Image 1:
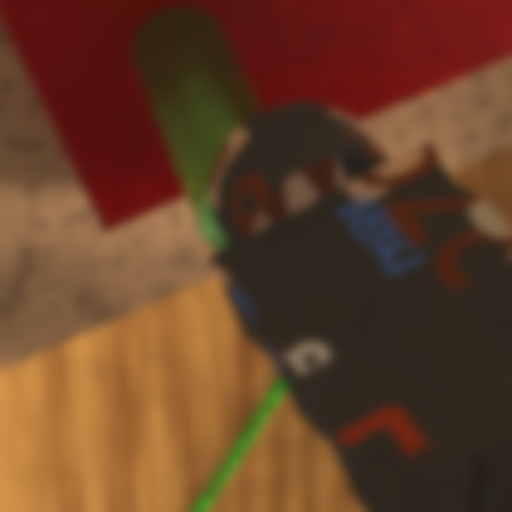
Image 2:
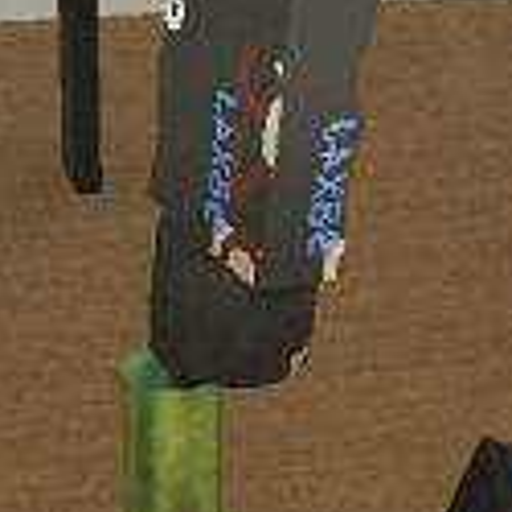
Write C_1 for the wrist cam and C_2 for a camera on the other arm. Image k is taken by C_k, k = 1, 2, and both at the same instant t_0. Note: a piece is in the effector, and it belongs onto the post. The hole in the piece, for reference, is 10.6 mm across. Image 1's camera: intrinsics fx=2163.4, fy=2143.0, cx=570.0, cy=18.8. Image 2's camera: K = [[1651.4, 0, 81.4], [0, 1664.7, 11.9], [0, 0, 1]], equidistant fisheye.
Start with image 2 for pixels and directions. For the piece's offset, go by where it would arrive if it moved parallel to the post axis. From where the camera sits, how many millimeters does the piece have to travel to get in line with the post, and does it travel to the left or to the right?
5 mm, to the left

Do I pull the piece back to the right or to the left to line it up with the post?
left

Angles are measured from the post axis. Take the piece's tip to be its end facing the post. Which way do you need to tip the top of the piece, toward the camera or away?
away

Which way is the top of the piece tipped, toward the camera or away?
toward

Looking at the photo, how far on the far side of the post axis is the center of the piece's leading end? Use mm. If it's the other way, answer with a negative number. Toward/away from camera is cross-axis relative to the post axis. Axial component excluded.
-2
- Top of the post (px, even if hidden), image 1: x=256, y=223
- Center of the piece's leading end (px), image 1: x=290, y=179
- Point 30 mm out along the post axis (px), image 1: x=343, y=419
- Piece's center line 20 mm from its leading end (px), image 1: x=372, y=280
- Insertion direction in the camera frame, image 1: [-0.35, -0.44, 0.83]
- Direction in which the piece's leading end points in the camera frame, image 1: [-0.44, -0.36, 0.82]
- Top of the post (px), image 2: x=171, y=349
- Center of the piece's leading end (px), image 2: x=227, y=347
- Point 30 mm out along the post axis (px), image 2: x=169, y=44
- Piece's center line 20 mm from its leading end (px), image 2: x=250, y=152
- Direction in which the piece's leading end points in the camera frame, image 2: [-0.07, 0.95, 0.31]
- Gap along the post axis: 1 mm
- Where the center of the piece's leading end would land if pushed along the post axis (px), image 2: x=227, y=357
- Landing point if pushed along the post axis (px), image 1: x=288, y=173

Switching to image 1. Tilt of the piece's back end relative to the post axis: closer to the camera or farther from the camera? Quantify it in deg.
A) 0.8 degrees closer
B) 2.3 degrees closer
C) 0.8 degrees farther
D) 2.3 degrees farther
B

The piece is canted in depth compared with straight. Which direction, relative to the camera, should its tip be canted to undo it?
Toward the camera
